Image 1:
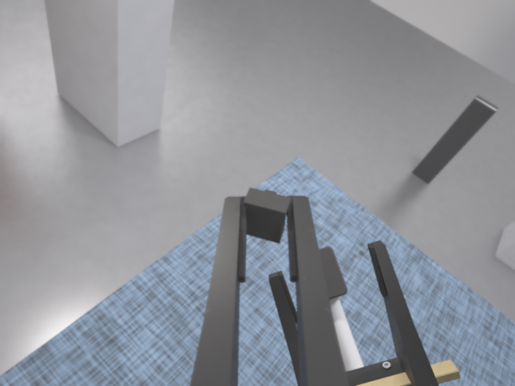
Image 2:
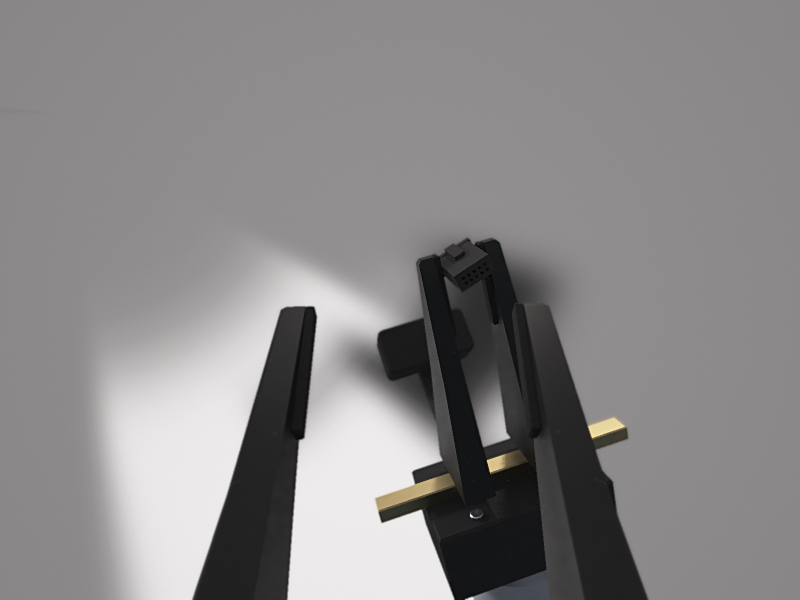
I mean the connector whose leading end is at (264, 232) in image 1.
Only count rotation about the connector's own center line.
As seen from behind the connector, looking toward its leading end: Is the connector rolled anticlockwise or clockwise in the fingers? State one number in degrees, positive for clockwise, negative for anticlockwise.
17
